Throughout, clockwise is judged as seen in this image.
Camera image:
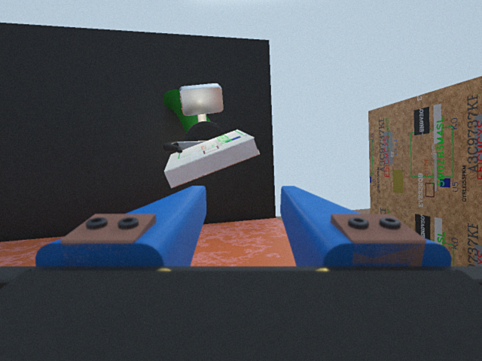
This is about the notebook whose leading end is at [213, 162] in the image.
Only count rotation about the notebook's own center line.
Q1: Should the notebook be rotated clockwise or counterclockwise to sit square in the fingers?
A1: clockwise
